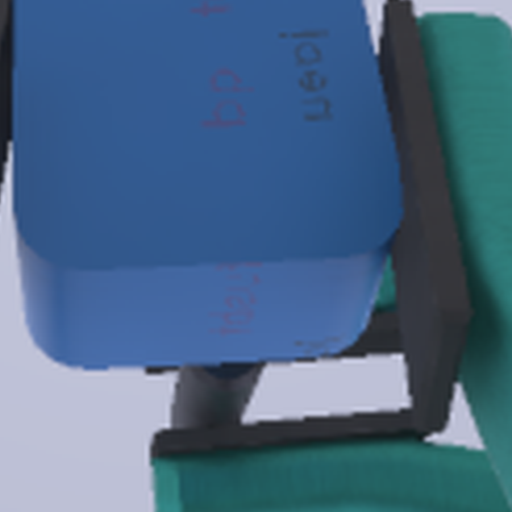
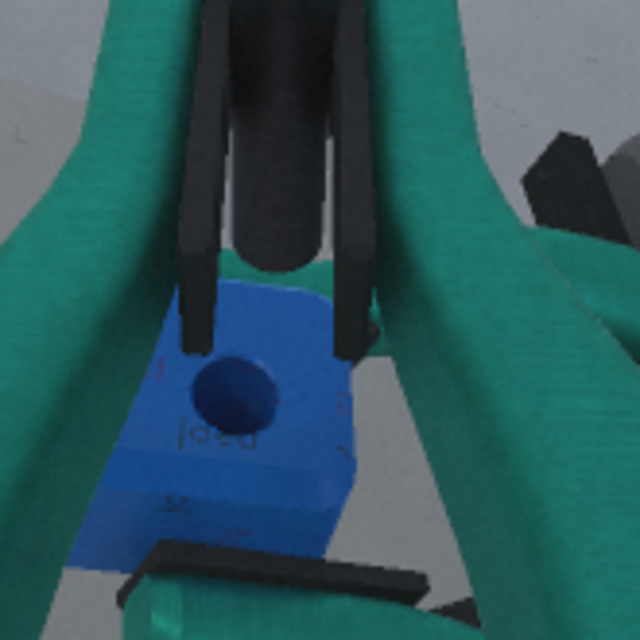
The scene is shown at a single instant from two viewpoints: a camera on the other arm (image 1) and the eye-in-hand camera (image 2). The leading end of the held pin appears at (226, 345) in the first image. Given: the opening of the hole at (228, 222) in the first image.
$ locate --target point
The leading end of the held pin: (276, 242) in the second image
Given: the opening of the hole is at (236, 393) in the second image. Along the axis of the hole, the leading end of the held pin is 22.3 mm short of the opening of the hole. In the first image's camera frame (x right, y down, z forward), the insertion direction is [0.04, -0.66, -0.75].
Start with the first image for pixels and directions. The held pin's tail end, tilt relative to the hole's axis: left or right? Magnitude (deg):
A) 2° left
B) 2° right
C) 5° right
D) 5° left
A
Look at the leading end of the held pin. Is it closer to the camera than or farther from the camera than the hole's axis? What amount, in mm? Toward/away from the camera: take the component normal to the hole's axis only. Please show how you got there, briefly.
The first image: tip at (226, 345), hole at (228, 222)
The second image: tip at (276, 242), hole at (236, 393)
Let g be the gap along the axis, d the offset away from the first image's camera, and s the offset to the right in the first image
s ≈ 1.3 mm
In the first image it looks 10.2 mm out along the axis: 0.49 g - 0.87 d + 0.01 s = 10.2
In the second image it looks -0.3 mm across the axis (right is positive): -0.9 d + 0.44 s = -0.3
Solving: g = 22.5 mm, d = 1.0 mm
So: farther, 1.0 mm
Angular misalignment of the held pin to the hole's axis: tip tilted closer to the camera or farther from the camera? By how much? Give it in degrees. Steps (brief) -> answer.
Tip at (226, 345)
30 mm back along its center line: (204, 419)
If it were straight, that would be at (207, 471)
The difference has a component of 48.9 px farther from the camera
At about 9.6 px/mm, that's 48.9 / 9.6 = 5.1 mm
Its tail end leans asin(5.1 / 30) = 10° that way, so its tip points closer to the camera
So: closer, 10°
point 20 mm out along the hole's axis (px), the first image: (212, 341)
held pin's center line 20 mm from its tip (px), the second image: (282, 52)
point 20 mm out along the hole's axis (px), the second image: (278, 248)
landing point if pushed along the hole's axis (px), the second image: (228, 406)
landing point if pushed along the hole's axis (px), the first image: (247, 213)
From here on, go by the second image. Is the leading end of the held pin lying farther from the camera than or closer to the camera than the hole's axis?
closer
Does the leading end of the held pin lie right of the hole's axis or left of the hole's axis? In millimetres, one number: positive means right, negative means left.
-0.3
